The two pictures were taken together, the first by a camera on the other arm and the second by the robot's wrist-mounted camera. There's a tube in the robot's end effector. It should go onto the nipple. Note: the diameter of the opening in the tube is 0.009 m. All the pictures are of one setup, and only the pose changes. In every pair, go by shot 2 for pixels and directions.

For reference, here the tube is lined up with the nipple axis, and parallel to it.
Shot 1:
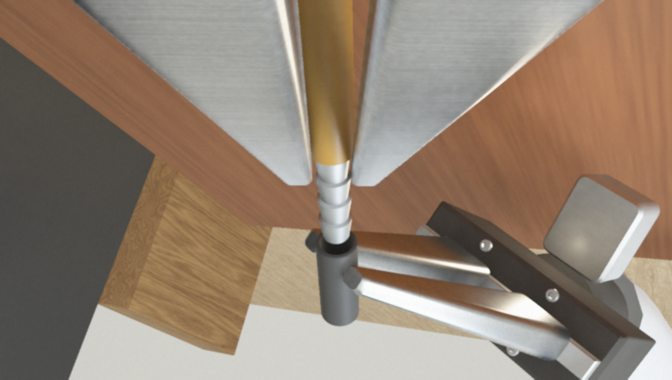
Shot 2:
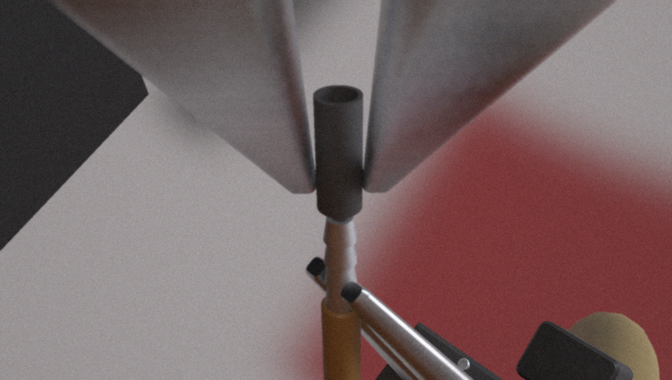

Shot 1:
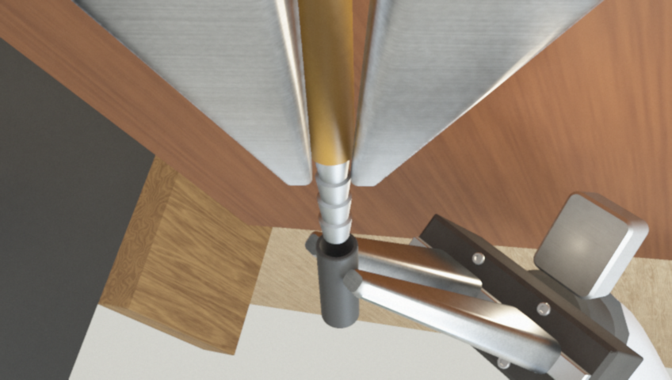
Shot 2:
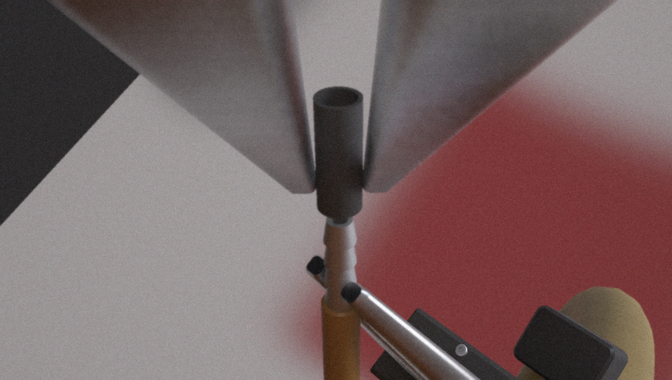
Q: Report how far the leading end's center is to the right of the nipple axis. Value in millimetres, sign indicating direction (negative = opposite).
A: 0.1
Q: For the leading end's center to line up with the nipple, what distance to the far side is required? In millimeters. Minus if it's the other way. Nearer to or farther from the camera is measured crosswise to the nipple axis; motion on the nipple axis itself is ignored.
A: 0.0
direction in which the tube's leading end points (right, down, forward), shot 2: [0.02, 0.83, 0.56]

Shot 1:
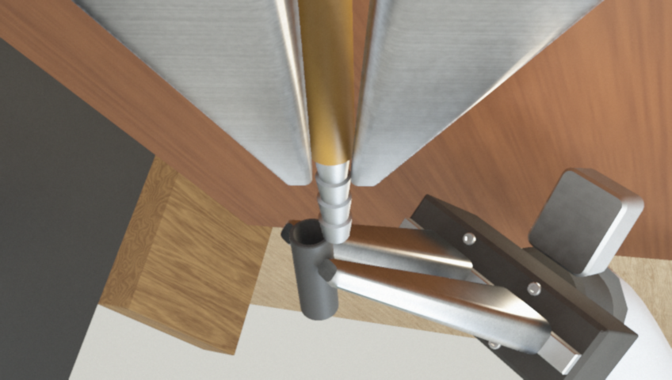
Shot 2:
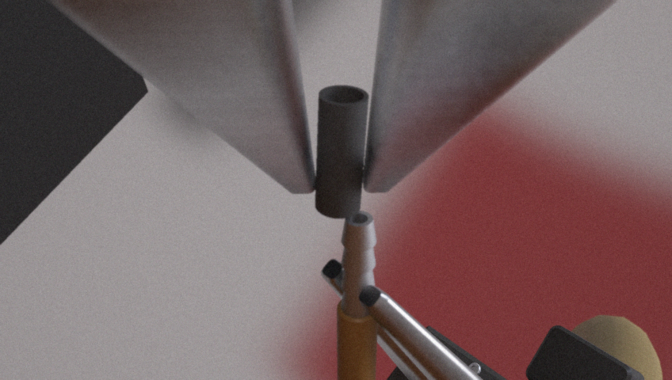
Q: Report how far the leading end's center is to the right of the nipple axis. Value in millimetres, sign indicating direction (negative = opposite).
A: -5.2
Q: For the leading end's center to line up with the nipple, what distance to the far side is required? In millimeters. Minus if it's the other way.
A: -4.4
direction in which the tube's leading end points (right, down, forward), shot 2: [-0.04, 0.85, 0.52]

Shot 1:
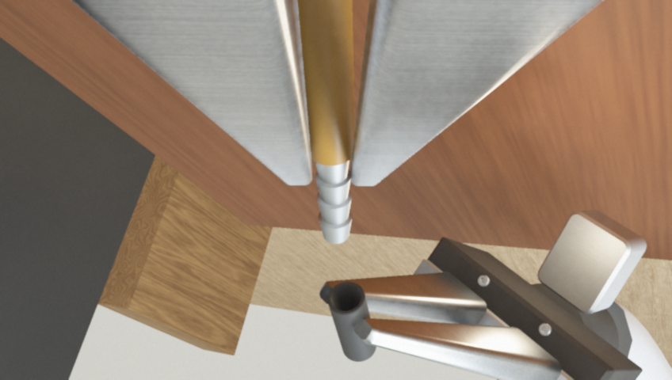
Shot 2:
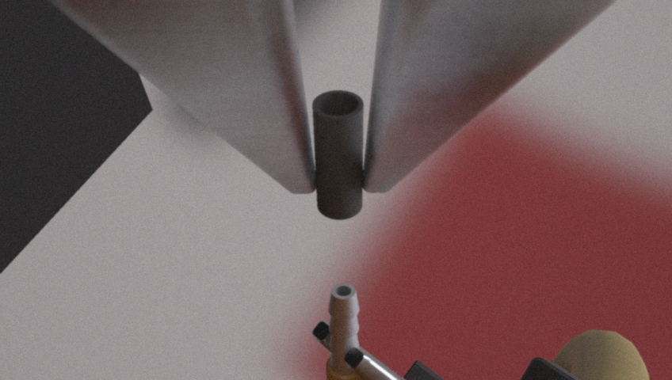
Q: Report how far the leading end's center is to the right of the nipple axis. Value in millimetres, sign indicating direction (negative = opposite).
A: -0.7
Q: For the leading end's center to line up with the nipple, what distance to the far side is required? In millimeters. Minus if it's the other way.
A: 3.0
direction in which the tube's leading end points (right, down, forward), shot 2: [0.02, 0.77, 0.64]

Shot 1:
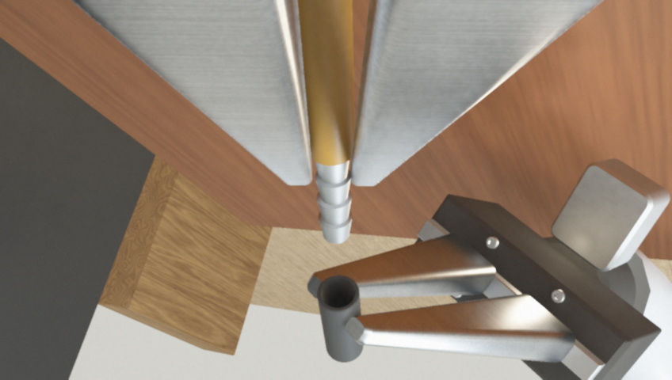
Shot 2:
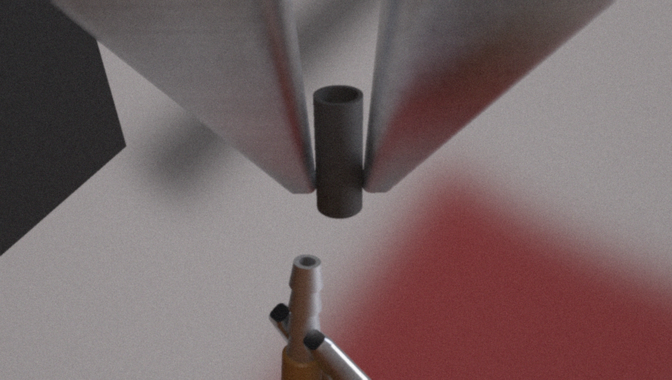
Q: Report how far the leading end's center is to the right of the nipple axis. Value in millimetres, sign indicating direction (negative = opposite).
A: 7.1
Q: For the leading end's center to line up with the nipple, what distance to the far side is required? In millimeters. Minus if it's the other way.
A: -5.8
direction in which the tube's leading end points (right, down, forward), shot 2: [0.02, 0.86, 0.52]

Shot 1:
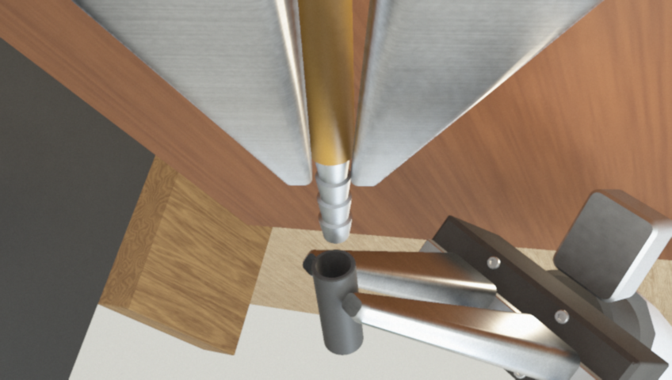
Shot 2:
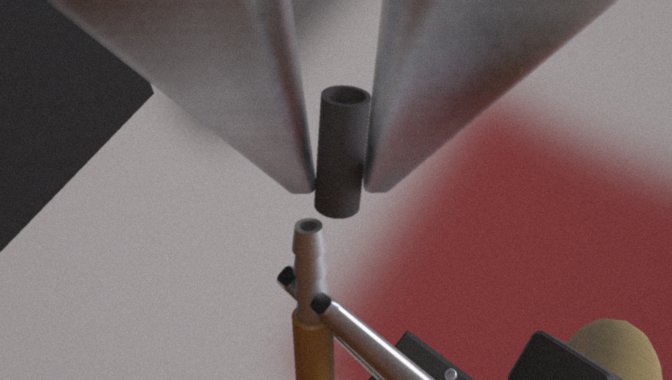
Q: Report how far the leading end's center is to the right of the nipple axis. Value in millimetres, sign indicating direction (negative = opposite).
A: 6.9
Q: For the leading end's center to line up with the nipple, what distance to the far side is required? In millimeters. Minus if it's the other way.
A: -5.9
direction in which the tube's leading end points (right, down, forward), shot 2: [-0.07, 0.85, 0.52]
